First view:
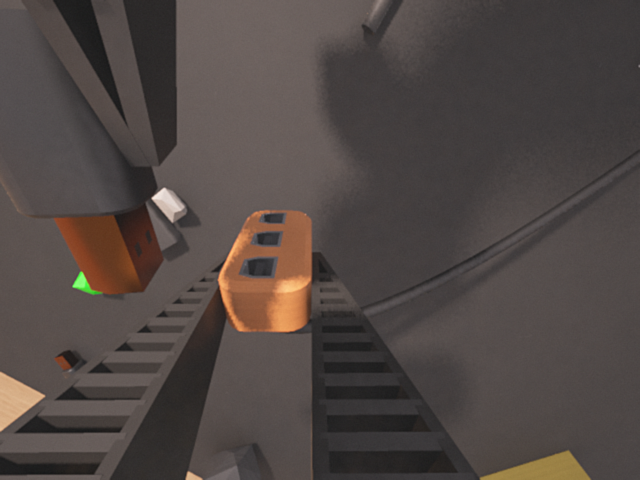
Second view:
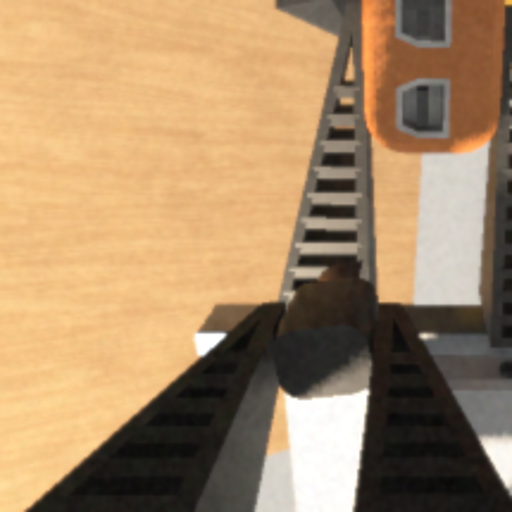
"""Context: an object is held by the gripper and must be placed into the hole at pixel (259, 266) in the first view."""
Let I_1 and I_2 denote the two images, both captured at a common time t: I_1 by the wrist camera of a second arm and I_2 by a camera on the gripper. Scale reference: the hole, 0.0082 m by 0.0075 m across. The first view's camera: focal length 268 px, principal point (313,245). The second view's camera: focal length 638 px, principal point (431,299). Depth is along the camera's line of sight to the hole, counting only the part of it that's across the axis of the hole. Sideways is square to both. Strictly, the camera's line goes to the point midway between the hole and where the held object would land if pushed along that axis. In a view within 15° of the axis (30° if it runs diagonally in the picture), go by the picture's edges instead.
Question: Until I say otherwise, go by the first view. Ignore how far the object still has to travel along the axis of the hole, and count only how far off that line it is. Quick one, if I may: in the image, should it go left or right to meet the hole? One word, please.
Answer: right

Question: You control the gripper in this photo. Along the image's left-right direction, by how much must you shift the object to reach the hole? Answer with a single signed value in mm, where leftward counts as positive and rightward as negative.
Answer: -23.1 mm

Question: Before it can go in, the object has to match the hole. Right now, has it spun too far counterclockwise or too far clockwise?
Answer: counterclockwise

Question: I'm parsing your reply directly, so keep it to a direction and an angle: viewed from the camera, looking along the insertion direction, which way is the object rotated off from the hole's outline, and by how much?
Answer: counterclockwise 7°

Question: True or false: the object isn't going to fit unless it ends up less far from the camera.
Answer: False

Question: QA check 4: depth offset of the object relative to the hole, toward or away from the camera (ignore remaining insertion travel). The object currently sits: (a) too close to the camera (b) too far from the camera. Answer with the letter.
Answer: a

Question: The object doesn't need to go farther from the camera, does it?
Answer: Yes, it does.
